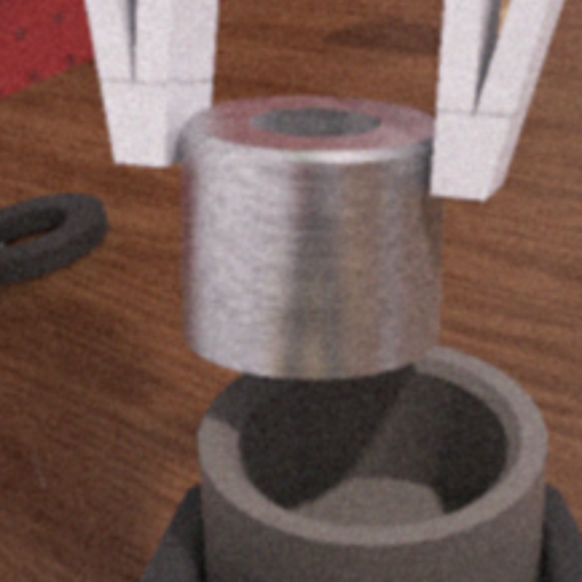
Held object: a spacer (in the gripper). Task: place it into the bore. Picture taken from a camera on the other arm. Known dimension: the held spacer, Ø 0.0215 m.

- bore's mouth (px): (372, 430)
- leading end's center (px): (311, 329)
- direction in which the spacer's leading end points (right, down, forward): [-0.03, 0.96, 0.28]
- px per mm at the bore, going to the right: 12.5
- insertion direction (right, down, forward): [0.00, 0.89, 0.45]
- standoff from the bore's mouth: 4 mm
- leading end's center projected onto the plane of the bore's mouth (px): (312, 373)
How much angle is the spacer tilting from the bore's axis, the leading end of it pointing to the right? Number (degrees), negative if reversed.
-2
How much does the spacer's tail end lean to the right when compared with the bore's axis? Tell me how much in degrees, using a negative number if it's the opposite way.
2
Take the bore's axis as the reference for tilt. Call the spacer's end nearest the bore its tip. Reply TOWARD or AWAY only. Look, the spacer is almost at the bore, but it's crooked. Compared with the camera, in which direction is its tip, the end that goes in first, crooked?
TOWARD
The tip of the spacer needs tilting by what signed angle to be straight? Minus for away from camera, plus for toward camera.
-11°
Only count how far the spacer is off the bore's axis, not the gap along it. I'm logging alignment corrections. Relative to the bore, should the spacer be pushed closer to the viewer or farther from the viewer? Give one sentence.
It should be pushed closer to the viewer.
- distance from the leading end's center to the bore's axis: 10 mm
